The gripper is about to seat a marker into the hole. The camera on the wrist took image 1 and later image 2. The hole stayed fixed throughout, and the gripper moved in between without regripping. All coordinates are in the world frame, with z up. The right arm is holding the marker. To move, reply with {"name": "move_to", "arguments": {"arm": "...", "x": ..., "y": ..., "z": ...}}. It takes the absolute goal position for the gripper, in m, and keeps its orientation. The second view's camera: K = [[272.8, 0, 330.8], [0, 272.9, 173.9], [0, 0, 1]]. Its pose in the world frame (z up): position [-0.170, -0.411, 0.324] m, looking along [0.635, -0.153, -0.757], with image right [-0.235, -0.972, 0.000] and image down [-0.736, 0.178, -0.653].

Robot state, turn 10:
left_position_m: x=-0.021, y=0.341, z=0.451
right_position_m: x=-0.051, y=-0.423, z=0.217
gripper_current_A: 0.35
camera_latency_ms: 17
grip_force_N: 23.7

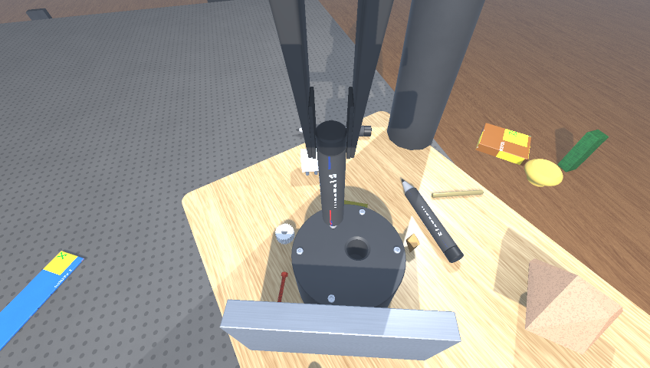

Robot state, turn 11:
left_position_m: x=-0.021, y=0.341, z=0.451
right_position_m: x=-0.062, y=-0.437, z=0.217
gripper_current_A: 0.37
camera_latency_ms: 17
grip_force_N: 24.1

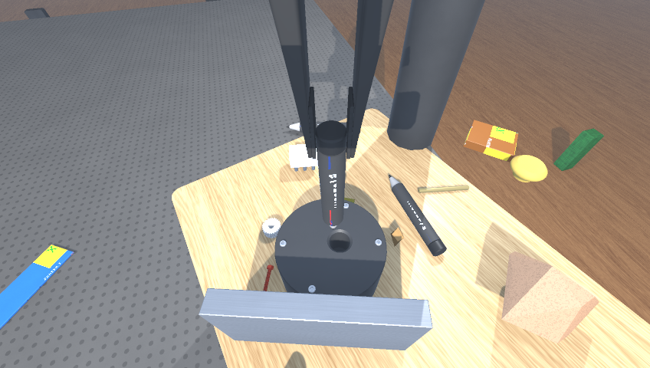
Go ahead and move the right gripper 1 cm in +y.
{"name": "move_to", "arguments": {"arm": "right", "x": -0.062, "y": -0.427, "z": 0.217}}
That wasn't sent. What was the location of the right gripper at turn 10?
x=-0.051, y=-0.423, z=0.217
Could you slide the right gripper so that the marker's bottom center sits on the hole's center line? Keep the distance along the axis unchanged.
{"name": "move_to", "arguments": {"arm": "right", "x": -0.063, "y": -0.443, "z": 0.217}}
